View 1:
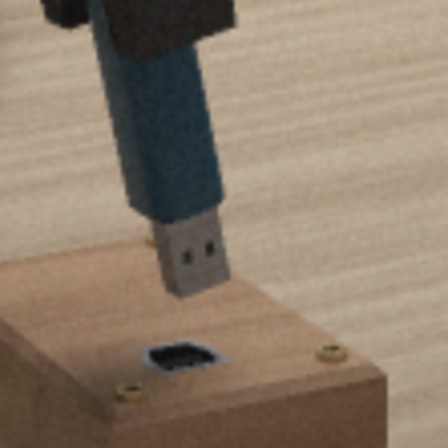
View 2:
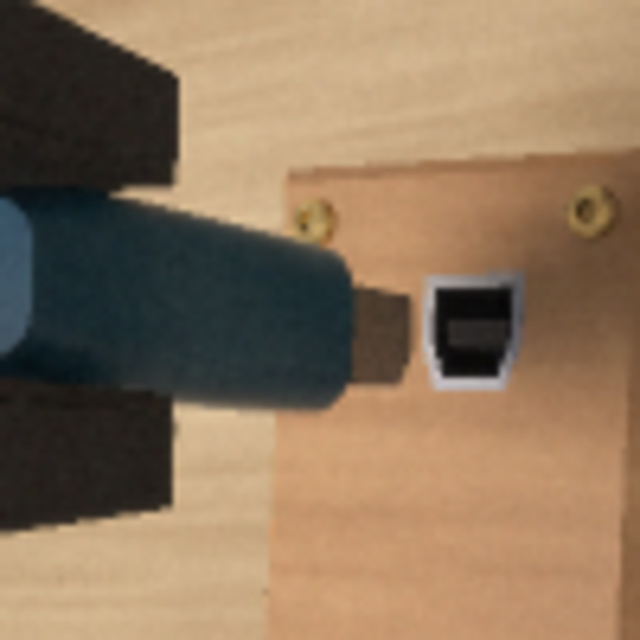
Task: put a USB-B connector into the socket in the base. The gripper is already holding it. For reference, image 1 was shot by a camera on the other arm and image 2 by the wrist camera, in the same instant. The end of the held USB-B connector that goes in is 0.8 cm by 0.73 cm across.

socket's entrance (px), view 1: (180, 356)
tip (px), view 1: (193, 283)
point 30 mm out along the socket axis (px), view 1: (178, 145)
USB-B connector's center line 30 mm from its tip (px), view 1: (152, 79)
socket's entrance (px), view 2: (471, 332)
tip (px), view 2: (371, 342)
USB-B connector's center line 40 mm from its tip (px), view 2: (55, 290)
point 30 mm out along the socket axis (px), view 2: (218, 290)
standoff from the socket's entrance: 9 mm
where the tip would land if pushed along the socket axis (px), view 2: (443, 353)
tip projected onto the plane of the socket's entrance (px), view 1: (193, 348)

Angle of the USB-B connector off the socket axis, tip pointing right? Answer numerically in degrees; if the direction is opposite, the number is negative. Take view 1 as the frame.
10

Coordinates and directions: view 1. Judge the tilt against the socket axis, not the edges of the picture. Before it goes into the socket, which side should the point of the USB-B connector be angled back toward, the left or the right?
It should be angled back toward the left.

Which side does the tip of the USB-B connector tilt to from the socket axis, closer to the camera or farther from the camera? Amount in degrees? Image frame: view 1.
farther, 4°

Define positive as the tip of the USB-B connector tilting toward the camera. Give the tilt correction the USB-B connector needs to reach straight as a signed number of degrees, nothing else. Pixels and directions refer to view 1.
4

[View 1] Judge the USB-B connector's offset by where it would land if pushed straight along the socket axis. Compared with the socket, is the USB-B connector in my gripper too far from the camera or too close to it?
It's too far from the camera.

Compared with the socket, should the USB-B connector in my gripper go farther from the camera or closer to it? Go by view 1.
It should go closer to the camera.

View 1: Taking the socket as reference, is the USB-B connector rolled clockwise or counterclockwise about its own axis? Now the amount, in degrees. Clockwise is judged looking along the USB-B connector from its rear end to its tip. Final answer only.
counterclockwise, 2°

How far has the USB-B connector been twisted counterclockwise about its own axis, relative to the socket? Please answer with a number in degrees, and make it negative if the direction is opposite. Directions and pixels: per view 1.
2

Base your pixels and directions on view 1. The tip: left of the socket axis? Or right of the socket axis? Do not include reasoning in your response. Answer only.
right
